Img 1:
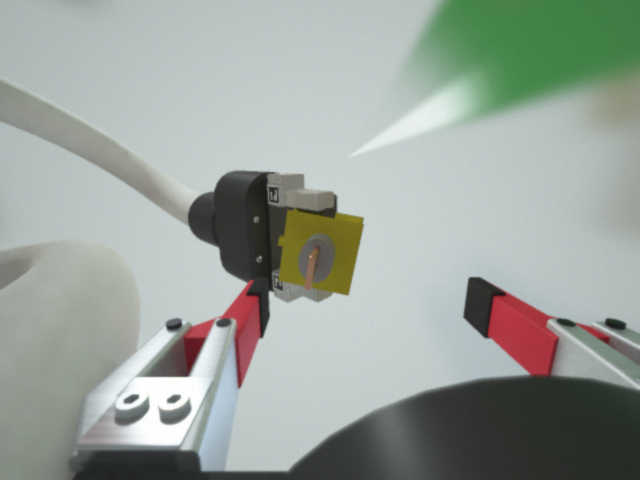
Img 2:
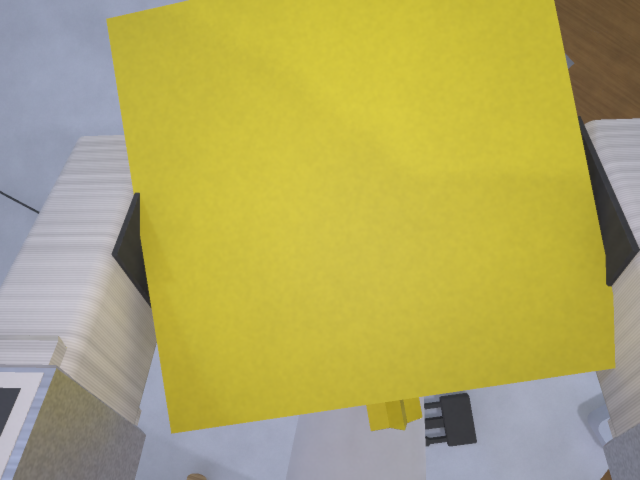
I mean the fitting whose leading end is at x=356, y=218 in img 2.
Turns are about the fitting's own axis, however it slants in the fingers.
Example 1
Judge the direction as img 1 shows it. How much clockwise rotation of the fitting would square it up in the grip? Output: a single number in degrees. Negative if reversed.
-9.4

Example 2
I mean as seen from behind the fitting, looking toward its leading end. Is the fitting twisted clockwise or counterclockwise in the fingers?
counterclockwise

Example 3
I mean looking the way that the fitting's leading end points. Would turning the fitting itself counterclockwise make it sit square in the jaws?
no
